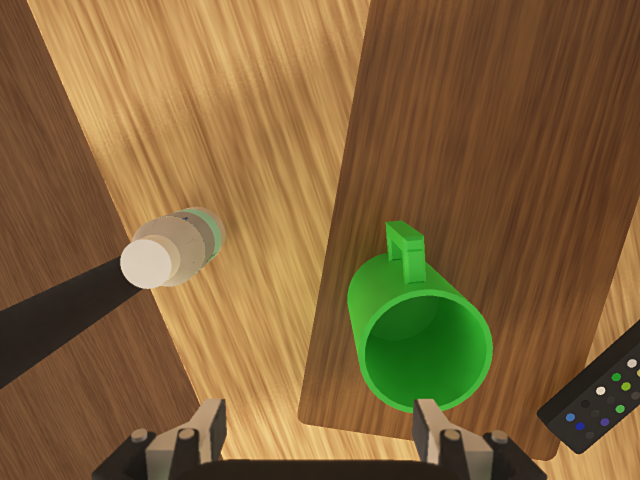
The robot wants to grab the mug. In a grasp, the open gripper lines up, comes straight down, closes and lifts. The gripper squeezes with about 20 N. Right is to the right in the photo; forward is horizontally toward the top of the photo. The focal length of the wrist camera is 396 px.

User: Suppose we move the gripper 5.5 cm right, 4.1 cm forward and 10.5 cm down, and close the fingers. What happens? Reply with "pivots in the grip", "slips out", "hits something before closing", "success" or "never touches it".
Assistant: success

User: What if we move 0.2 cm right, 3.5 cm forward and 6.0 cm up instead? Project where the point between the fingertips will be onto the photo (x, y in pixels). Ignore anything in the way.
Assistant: (328, 444)

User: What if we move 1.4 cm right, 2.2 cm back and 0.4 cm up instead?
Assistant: (355, 474)

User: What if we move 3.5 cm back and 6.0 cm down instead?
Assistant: (319, 405)

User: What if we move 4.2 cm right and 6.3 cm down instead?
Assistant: (398, 343)

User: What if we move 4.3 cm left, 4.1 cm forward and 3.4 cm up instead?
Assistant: (165, 361)

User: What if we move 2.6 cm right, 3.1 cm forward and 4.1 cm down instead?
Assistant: (374, 302)
